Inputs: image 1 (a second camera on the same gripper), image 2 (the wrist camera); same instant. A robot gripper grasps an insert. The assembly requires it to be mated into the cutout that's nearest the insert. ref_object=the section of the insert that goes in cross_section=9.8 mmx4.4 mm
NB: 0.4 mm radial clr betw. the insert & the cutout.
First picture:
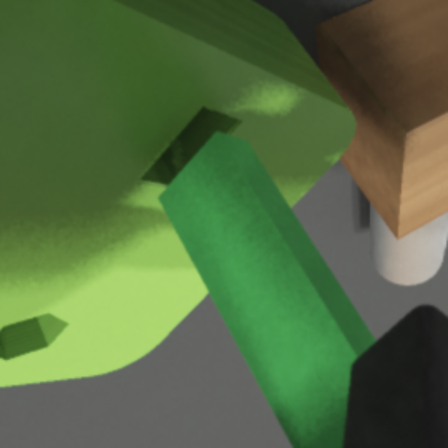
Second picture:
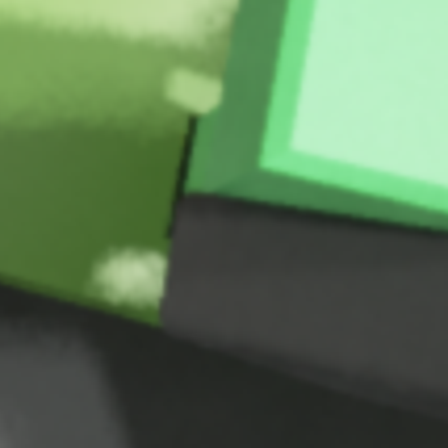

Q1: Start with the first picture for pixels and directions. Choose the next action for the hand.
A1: It's lined up and straight, so push it straight in.
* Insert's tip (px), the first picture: [202, 169]
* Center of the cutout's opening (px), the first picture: [190, 151]
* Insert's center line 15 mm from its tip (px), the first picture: [270, 283]
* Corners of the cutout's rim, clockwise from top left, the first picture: [203, 108], [240, 121], [179, 189], [140, 181]
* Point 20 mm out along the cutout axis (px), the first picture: [281, 303]
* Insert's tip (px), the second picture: [216, 181]
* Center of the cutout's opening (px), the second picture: [211, 183]
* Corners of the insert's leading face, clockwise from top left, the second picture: [198, 118], [255, 131], [234, 247], [177, 232]
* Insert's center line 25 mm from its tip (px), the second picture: [278, 148]
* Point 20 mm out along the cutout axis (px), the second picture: [256, 158]
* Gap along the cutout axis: 2.7 mm
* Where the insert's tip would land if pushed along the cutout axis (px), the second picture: [210, 184]
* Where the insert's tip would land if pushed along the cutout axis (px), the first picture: [191, 150]
